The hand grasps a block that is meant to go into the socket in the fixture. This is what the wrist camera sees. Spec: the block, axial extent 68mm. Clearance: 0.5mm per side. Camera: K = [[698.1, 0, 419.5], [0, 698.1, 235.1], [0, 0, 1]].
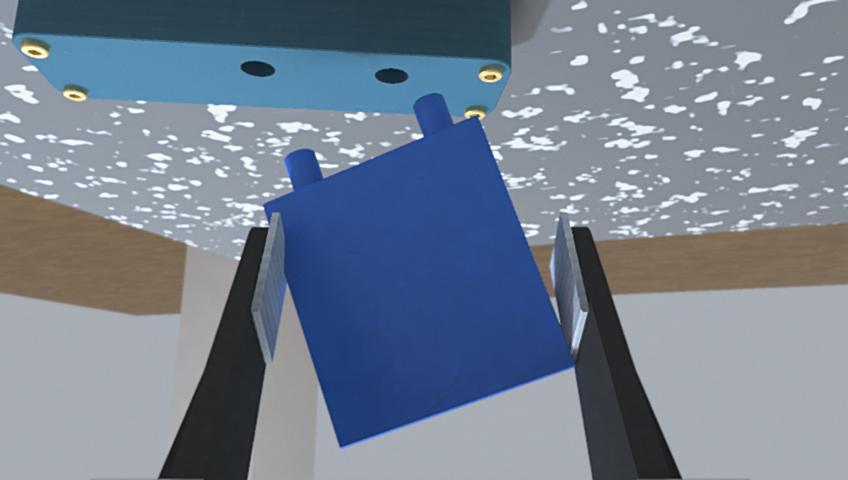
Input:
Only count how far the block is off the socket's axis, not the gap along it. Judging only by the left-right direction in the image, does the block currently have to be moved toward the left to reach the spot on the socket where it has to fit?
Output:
Yes

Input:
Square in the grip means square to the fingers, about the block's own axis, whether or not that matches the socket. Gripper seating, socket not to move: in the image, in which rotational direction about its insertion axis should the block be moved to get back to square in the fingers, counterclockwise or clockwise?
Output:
Clockwise

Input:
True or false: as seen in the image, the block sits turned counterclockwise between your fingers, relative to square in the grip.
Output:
True

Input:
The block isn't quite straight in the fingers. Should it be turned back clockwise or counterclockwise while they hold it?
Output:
It should be turned back clockwise, 13 degrees.

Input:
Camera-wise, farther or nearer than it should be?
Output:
Nearer

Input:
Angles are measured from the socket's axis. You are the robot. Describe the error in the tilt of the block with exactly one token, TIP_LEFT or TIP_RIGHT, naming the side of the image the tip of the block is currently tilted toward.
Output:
TIP_LEFT

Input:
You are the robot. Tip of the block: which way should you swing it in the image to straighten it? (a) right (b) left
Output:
a

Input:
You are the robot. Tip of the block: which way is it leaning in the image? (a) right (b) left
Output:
b

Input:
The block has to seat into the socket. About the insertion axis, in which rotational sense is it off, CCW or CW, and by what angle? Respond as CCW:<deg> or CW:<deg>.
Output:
CCW:18

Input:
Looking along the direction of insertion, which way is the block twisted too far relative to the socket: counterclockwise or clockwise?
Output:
counterclockwise

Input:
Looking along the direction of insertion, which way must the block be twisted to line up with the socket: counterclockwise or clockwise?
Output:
clockwise
